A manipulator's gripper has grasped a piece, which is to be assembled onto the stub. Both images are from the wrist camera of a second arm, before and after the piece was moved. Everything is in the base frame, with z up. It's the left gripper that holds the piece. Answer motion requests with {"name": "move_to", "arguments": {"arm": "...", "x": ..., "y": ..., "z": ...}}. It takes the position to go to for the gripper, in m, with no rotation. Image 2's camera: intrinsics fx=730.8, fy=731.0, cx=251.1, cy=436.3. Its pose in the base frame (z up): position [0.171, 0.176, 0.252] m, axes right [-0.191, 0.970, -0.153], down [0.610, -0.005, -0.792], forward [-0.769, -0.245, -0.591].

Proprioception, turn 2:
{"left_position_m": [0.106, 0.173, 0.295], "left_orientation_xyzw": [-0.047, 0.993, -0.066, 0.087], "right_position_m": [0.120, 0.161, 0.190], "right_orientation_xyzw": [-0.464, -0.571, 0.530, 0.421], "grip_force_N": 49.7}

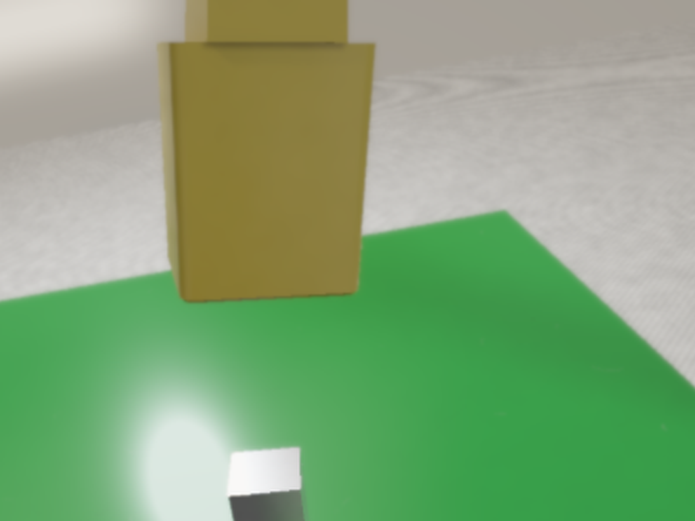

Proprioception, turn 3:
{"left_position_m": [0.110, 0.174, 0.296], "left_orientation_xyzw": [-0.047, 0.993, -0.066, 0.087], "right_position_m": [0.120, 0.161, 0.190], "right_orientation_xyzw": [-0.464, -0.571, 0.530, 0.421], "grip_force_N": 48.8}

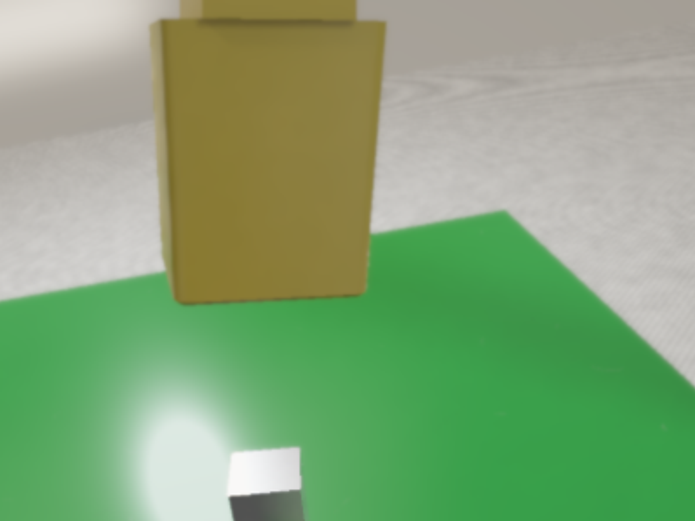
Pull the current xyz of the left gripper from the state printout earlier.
[0.110, 0.174, 0.296]
